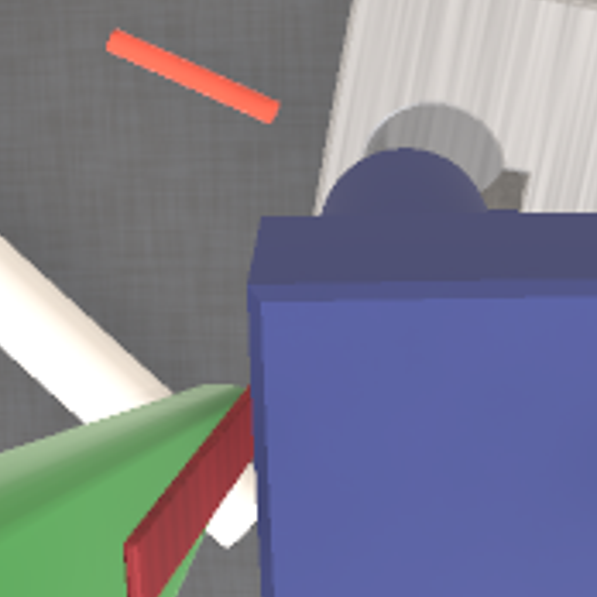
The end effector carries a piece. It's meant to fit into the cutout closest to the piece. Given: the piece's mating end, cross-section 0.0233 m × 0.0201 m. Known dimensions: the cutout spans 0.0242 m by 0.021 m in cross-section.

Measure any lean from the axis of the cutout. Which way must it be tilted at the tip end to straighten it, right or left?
right

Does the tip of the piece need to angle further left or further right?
Further right

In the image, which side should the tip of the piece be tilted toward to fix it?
Right

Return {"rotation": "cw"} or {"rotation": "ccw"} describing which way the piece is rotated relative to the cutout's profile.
{"rotation": "ccw"}

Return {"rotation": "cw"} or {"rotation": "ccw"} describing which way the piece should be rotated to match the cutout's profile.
{"rotation": "cw"}

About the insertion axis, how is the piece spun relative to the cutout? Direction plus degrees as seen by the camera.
CCW 10.6°

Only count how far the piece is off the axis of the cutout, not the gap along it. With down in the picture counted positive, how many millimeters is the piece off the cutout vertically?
-1 mm

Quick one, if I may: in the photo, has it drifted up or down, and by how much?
Up, 1 mm

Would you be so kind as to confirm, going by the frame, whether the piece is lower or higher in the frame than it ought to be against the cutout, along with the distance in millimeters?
Higher, 1 mm
